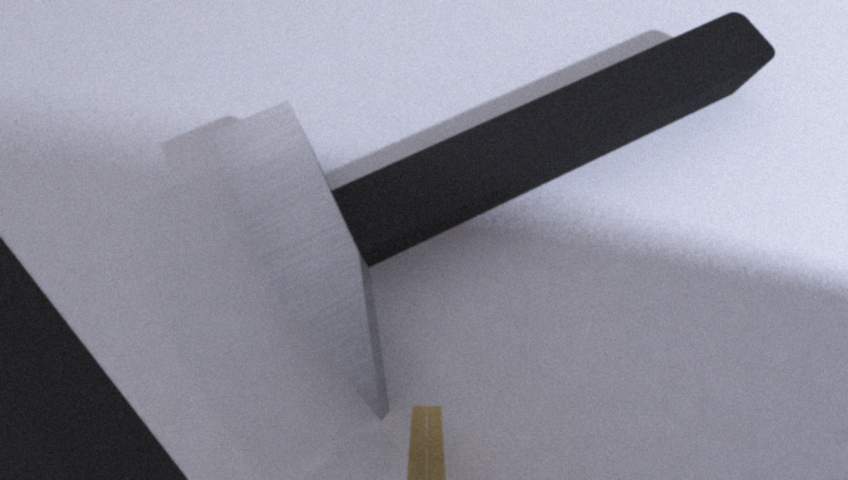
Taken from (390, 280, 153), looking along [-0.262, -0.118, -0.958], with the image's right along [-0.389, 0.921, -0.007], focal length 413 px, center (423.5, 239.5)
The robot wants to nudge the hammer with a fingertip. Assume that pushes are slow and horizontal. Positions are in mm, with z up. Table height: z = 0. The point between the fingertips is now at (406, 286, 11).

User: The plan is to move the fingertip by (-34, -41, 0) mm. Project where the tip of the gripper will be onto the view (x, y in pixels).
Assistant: (356, 275)

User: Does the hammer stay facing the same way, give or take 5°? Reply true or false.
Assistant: false
